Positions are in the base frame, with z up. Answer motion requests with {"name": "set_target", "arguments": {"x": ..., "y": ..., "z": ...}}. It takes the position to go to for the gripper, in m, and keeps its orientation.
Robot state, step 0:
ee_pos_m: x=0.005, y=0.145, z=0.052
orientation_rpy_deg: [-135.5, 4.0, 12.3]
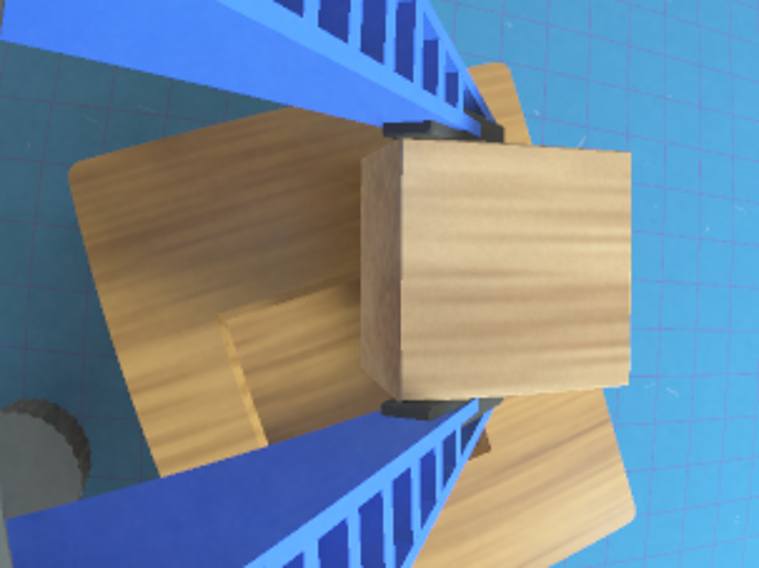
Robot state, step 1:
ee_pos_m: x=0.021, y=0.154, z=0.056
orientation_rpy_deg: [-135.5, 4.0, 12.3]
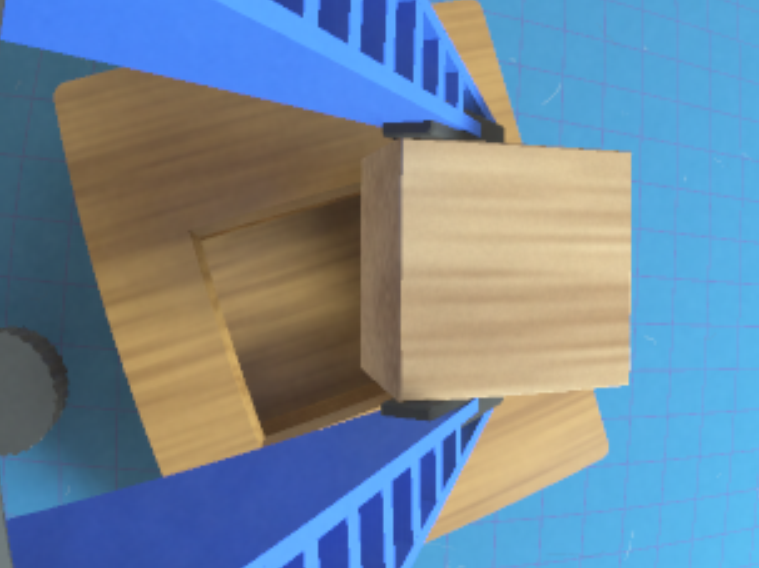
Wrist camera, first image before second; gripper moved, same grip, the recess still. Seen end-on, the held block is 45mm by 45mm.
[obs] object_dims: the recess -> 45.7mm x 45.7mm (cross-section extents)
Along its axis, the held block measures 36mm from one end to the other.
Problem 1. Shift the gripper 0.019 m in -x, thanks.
{"name": "set_target", "arguments": {"x": 0.002, "y": 0.154, "z": 0.056}}
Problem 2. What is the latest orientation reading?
[-135.5, 4.0, 12.3]
